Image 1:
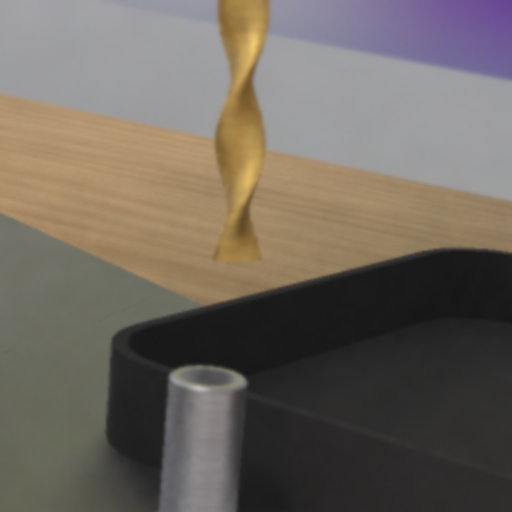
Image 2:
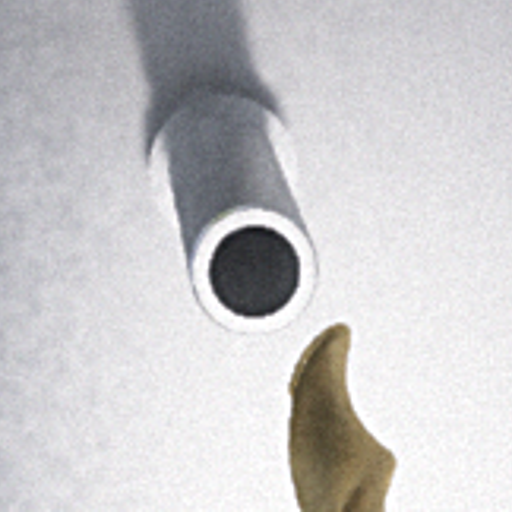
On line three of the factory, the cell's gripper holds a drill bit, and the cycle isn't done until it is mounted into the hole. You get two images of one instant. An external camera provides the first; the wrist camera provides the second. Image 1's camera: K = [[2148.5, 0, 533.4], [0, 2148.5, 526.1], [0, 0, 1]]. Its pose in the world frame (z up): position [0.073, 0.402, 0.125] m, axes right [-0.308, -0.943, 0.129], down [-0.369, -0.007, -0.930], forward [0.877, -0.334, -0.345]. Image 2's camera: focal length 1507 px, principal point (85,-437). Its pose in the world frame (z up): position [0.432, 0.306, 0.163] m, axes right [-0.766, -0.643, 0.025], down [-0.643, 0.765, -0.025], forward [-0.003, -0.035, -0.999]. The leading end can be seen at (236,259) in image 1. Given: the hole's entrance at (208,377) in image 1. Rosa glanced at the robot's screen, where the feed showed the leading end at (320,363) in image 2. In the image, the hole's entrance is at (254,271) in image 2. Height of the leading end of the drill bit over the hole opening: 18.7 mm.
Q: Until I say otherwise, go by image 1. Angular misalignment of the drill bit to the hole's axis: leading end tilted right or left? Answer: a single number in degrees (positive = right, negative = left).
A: 3
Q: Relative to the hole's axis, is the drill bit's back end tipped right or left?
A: Left
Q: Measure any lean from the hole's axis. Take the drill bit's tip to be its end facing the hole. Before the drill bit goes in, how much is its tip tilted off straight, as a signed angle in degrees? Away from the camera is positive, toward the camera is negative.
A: -2°
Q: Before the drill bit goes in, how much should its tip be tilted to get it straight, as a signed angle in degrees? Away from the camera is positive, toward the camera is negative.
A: +2°
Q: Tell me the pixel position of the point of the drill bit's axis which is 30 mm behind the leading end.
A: (242,52)
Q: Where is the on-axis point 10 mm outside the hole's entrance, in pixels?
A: (213,313)
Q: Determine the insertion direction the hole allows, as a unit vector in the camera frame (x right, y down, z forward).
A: [-0.13, 0.93, 0.35]
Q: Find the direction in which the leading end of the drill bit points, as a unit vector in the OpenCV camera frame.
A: [-0.07, 0.95, 0.31]
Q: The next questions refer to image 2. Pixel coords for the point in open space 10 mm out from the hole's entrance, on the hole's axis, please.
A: (271,325)
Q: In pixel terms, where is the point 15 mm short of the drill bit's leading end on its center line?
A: (345,476)
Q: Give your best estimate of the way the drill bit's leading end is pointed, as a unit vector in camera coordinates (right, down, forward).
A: [0.04, 0.02, 1.00]
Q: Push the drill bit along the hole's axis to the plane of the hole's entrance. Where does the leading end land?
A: (282,257)
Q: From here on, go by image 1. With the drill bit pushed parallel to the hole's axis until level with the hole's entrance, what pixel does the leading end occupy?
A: (226,379)
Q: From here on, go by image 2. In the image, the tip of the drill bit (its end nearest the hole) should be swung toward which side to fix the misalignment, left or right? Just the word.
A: left
